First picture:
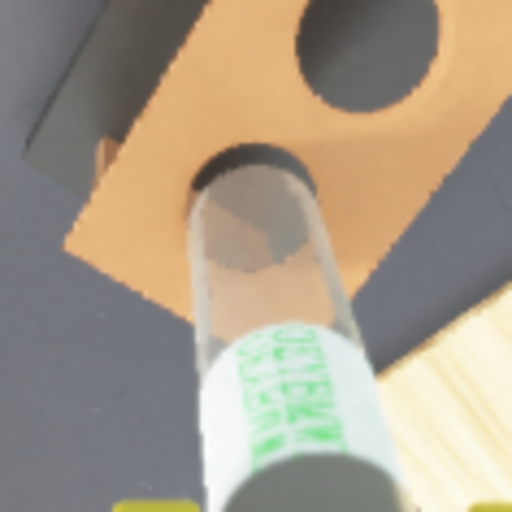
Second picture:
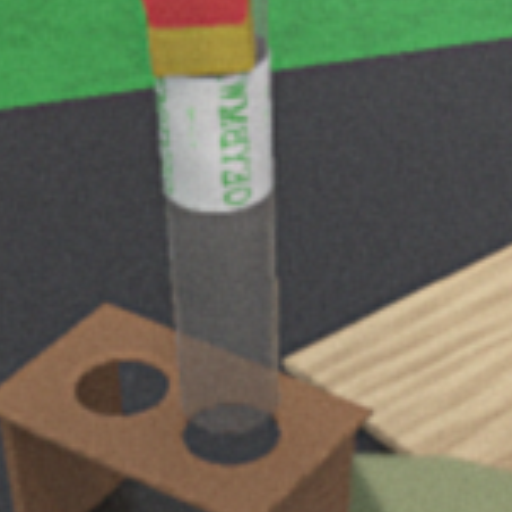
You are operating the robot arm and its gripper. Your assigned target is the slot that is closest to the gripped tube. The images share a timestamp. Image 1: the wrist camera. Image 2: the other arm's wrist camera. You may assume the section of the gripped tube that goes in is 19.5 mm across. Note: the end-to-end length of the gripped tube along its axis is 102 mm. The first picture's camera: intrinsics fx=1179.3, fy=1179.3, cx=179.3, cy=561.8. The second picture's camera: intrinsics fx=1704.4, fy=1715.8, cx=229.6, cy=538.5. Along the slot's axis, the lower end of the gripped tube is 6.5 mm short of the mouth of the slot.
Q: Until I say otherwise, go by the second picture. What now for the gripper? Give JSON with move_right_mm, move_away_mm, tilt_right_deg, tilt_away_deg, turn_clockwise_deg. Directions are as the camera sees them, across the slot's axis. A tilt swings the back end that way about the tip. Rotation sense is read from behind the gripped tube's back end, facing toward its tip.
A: {"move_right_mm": -0.1, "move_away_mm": 0.2, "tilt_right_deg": 0, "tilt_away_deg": 0, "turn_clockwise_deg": 0}
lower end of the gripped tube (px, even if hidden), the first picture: (254, 229)
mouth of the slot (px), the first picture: (252, 211)
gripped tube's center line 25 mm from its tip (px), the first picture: (268, 304)
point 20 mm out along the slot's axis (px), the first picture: (263, 267)
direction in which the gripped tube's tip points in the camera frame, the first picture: [-0.03, -0.61, 0.79]
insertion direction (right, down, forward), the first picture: [-0.03, -0.61, 0.79]
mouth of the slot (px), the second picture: (231, 430)
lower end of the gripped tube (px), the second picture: (230, 405)
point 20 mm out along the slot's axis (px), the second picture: (227, 349)
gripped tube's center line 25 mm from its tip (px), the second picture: (225, 301)
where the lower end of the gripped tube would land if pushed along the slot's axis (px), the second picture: (231, 430)
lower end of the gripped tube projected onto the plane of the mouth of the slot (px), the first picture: (250, 212)
